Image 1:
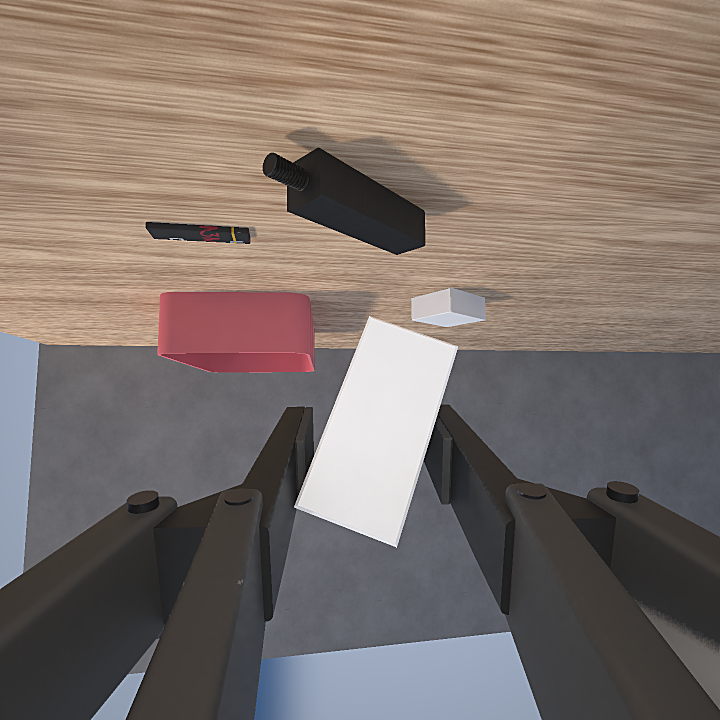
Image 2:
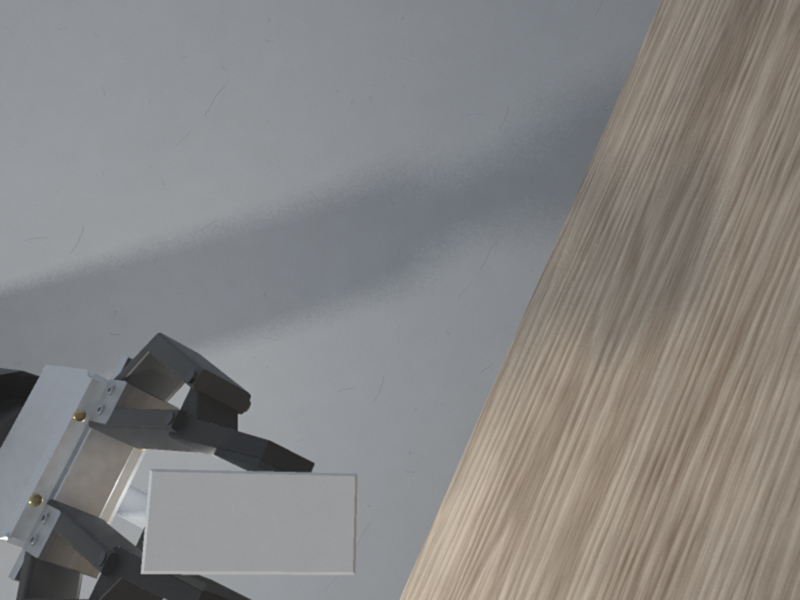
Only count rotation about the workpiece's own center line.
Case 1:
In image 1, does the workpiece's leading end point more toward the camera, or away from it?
Away
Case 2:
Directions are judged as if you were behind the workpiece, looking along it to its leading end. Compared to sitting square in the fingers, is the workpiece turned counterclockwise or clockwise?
Clockwise
